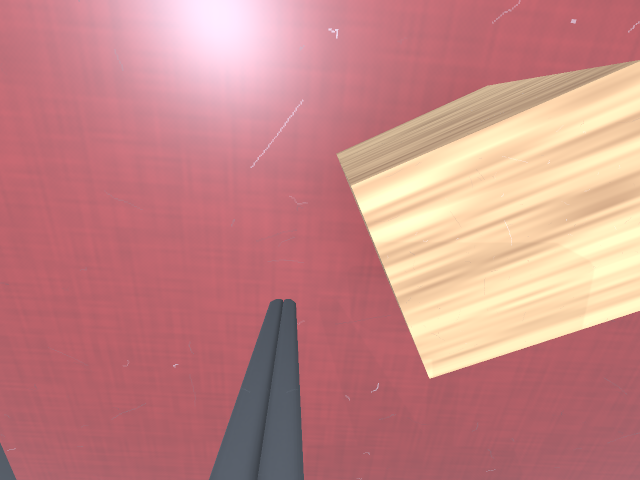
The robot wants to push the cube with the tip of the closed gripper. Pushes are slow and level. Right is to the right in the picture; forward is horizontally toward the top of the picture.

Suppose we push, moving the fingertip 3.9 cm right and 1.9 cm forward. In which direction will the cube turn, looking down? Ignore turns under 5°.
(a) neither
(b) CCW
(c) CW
a

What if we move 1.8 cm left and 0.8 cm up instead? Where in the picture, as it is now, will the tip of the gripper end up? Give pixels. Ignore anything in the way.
(221, 320)
